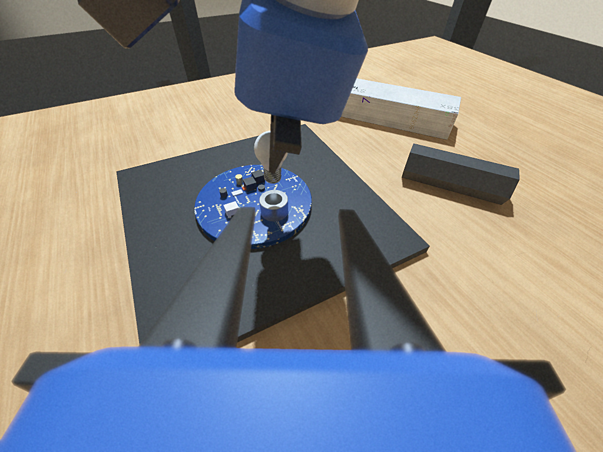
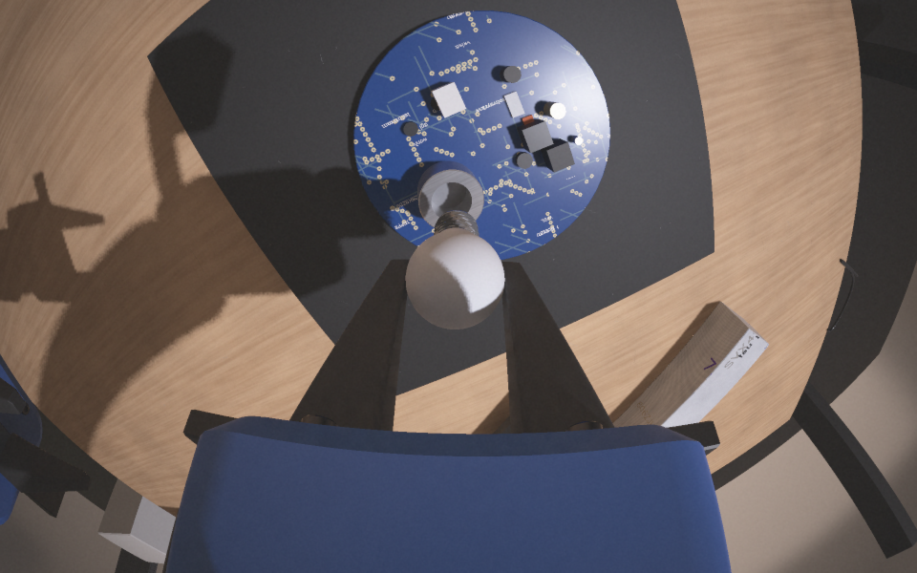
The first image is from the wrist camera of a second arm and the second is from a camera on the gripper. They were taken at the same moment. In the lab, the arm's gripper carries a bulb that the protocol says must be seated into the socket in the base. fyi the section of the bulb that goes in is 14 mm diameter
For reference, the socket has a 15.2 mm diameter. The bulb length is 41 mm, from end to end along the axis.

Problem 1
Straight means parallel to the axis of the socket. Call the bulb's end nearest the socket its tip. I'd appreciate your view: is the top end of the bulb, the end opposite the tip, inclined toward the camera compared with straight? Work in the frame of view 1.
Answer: Yes

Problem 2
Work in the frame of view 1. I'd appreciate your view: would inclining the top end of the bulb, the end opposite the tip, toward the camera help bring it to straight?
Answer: No

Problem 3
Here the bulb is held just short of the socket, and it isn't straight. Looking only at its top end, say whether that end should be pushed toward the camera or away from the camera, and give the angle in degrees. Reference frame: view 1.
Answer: Away from the camera, 8°

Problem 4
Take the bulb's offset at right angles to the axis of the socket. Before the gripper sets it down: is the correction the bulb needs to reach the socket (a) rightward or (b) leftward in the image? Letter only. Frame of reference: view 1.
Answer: b

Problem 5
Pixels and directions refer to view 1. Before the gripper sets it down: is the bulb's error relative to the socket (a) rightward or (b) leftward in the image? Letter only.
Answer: a

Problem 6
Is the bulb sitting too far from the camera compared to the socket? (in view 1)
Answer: No
